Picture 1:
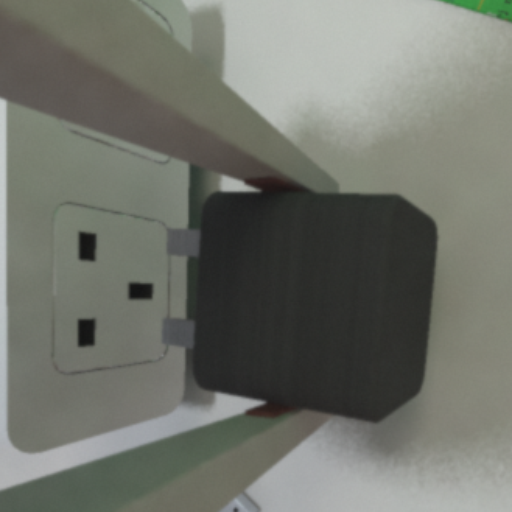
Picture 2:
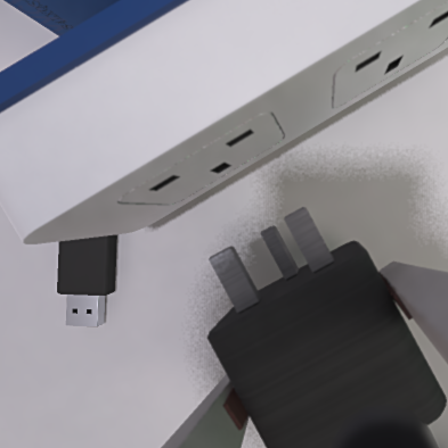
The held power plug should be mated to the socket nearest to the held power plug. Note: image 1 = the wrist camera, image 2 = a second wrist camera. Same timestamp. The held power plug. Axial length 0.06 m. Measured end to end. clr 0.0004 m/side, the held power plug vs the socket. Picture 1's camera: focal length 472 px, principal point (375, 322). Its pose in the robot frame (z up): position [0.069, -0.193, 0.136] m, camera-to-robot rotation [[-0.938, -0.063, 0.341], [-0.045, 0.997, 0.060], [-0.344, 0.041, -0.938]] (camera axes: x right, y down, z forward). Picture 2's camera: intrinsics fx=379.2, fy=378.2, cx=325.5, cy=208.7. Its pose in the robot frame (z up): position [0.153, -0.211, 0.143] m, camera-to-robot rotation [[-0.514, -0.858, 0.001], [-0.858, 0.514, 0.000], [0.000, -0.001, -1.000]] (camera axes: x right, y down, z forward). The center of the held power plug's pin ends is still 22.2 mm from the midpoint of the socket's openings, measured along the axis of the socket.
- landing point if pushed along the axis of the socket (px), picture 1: (132, 284)
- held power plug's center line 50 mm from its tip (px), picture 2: (346, 382)
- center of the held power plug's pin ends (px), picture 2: (263, 229)
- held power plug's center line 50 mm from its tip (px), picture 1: (369, 305)
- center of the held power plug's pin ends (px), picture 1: (195, 287)
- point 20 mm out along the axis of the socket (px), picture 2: (250, 227)
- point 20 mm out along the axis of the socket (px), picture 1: (176, 293)
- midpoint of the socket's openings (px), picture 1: (118, 290)
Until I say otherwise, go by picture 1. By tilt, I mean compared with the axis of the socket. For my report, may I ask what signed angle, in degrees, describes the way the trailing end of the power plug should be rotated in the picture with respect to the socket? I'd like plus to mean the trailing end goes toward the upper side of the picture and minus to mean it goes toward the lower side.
+3°
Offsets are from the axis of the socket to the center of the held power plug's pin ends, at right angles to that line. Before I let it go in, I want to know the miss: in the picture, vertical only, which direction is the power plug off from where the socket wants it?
Up
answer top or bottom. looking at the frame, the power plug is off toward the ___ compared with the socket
top
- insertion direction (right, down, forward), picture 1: [-0.94, -0.06, 0.34]
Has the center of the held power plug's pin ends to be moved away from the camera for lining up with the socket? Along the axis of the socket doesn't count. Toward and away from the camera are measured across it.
no
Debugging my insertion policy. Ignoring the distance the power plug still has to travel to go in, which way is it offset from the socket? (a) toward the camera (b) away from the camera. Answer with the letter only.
b
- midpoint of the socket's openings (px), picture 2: (213, 165)
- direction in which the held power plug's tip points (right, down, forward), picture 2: [-0.47, -0.88, 0.00]
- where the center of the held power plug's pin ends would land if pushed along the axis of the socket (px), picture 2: (223, 163)
